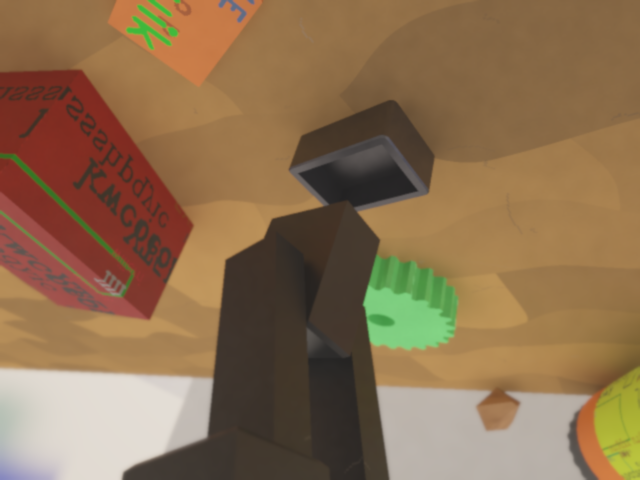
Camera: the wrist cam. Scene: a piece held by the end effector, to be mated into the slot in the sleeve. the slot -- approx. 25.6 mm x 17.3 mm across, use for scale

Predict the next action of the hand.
Swing the piece's back end 2 degrees to the right, pivoting on its leading end. Shift the piece 4 mm to the right and 2 mm nearer to the camera. Then push it straight in.
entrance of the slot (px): x=356, y=182
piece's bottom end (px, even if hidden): x=325, y=226
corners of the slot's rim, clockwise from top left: x=297, y=173, x=381, y=144, x=418, y=191, x=336, y=212
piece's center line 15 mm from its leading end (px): x=307, y=278
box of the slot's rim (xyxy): [297, 144, 418, 212]
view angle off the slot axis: 51 degrees
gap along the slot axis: 14 mm
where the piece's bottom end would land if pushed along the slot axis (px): x=338, y=181
